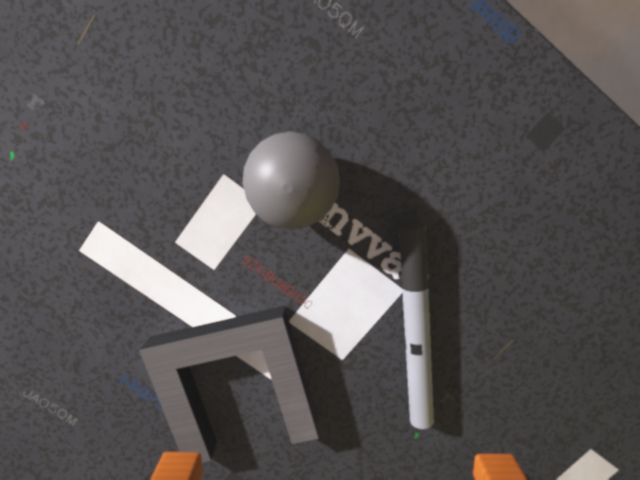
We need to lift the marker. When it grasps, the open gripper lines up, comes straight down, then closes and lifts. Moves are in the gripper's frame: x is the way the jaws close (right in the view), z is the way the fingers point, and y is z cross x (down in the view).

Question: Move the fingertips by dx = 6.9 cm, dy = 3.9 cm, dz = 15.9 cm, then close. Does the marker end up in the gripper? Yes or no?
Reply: Yes

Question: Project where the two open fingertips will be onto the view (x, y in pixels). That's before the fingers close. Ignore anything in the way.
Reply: (378, 325) and (488, 326)

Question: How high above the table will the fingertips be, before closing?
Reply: 0.7 cm
